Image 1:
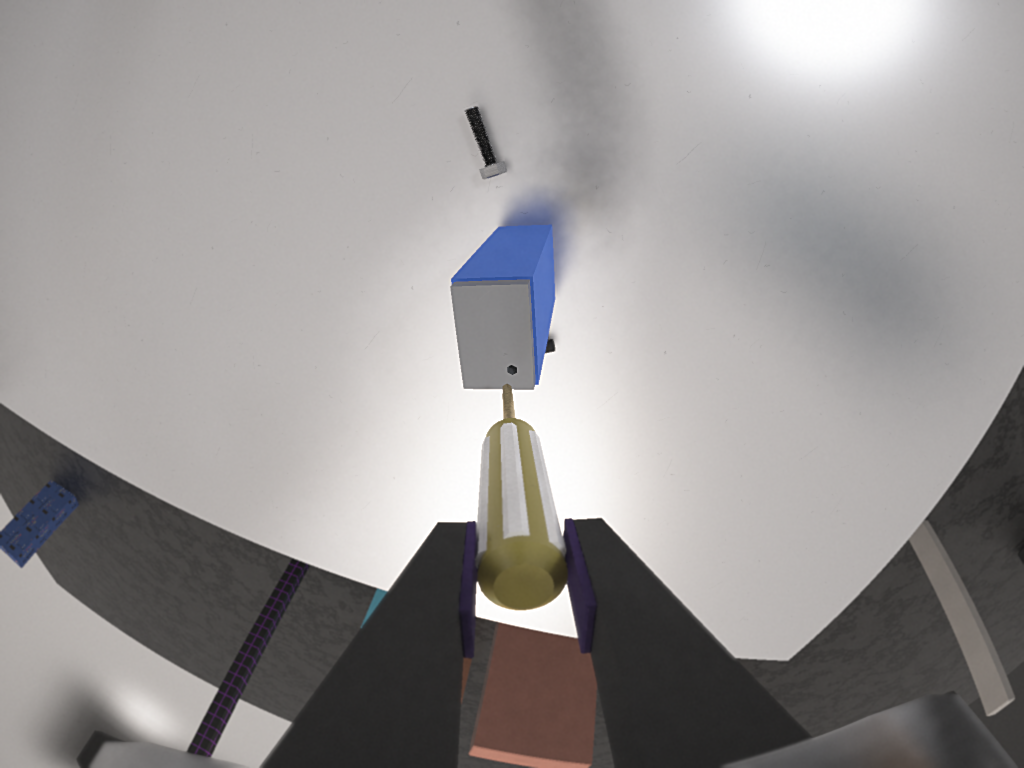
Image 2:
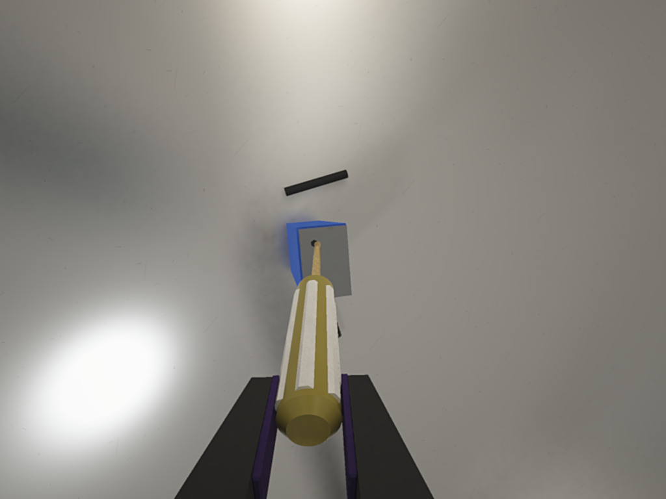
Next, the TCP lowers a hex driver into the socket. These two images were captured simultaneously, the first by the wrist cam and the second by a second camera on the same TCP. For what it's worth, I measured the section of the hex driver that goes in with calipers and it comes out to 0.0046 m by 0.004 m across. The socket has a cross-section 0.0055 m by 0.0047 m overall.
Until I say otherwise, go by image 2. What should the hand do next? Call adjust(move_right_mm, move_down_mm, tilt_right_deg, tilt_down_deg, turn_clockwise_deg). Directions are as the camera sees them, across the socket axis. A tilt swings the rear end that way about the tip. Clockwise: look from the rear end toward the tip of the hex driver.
adjust(0.0, 1.0, 10, -15, -3)
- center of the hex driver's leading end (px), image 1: [506, 388]
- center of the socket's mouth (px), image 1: [512, 369]
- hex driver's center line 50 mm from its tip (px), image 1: [510, 427]
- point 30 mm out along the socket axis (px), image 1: [501, 403]
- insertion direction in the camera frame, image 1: [0.14, -0.50, 0.86]
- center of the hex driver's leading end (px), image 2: [317, 244]
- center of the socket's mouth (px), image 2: [314, 243]
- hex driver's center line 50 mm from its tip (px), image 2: [316, 277]
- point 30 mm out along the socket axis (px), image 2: [321, 247]
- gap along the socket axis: 16 mm
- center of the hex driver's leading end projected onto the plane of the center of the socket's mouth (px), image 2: [314, 242]
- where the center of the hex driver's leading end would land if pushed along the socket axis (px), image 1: [512, 371]

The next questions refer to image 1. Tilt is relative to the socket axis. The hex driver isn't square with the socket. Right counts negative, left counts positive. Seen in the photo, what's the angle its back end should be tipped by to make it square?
6°
